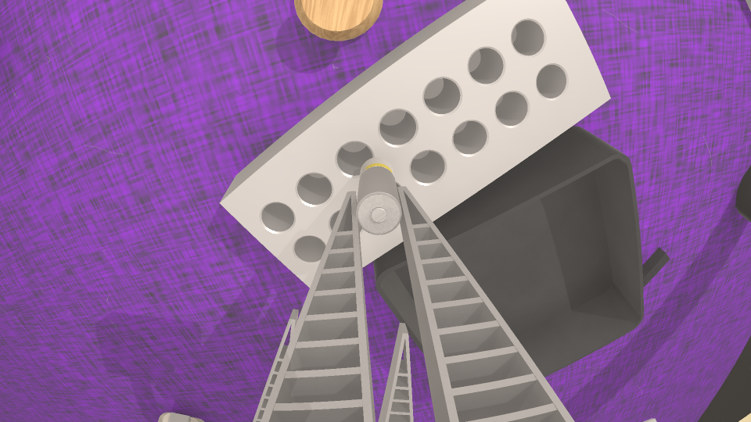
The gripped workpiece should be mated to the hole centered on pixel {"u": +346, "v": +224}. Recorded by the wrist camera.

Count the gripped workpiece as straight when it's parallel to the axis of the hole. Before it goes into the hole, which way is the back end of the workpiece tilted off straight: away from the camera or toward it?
The back end is tilted 9° toward the camera.

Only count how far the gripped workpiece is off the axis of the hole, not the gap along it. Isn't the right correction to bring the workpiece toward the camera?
No

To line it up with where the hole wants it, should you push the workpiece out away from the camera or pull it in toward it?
Push out

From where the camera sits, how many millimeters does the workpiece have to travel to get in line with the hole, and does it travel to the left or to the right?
15.2 mm, to the left

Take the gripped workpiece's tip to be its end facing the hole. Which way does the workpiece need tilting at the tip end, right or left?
Left
